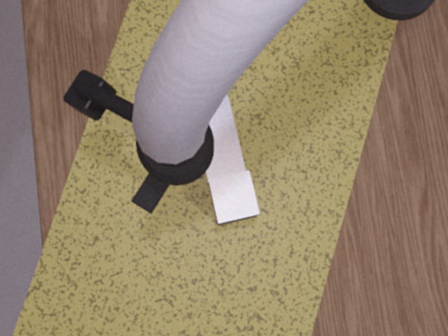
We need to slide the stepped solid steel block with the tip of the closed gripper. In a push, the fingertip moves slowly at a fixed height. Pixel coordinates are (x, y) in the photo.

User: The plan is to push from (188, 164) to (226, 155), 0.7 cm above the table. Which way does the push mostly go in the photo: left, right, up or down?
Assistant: right

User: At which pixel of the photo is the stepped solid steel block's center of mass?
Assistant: (227, 178)

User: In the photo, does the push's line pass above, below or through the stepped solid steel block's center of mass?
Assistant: Above it

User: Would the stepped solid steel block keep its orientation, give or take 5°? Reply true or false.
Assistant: false
